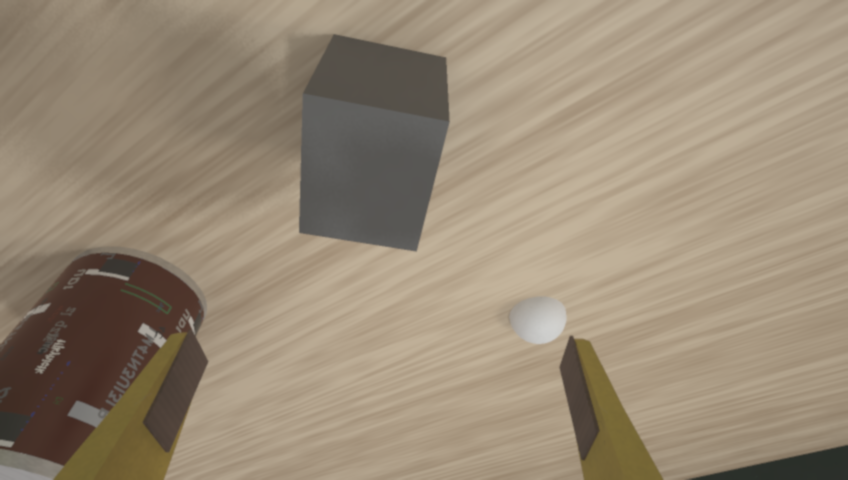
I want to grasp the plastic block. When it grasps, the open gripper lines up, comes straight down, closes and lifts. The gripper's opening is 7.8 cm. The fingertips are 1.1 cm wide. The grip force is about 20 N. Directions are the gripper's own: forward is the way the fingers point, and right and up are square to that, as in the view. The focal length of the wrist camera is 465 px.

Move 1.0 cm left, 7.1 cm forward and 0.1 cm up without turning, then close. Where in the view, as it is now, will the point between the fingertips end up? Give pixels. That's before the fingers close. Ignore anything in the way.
(370, 166)

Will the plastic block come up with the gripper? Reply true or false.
true
